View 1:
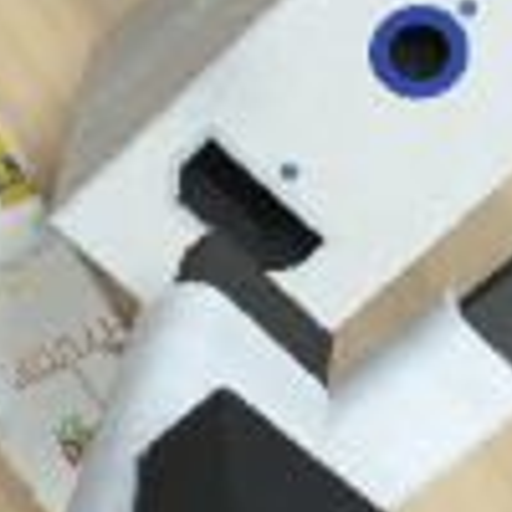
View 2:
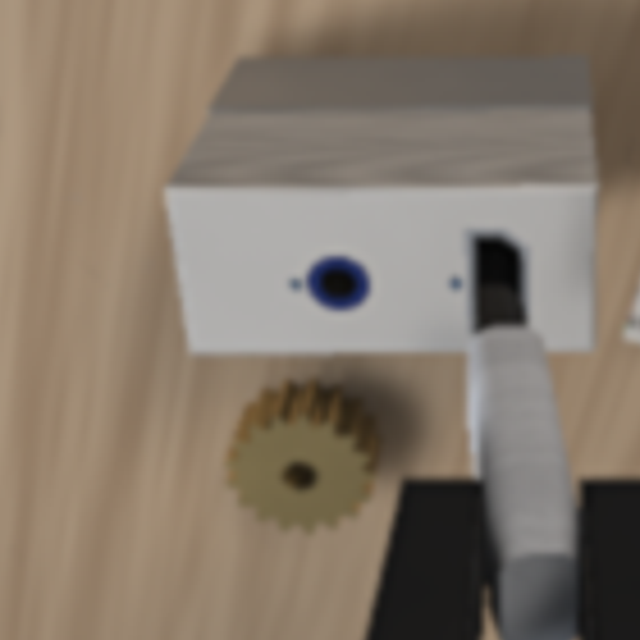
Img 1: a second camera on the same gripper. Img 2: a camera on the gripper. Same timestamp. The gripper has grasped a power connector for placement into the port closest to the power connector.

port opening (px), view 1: [243, 213]
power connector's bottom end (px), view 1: [249, 301]
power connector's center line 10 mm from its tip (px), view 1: [234, 357]
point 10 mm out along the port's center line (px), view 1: [241, 257]
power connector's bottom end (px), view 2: [498, 331]
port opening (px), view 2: [498, 282]
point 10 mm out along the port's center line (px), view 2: [496, 318]
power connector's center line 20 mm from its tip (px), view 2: [512, 423]
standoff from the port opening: 16.0 mm
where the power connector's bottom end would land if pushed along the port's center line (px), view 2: [501, 272]
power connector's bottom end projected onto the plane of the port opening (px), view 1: [252, 227]

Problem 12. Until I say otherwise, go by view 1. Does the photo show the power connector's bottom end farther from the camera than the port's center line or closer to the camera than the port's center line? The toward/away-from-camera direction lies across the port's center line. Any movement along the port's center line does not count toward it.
farther

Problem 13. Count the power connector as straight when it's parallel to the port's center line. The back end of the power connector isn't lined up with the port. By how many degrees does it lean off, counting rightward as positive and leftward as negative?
-6°

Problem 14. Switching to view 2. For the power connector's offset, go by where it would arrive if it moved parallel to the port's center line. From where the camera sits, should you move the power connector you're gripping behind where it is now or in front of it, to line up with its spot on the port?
Behind

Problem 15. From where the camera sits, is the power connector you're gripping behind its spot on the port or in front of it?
In front
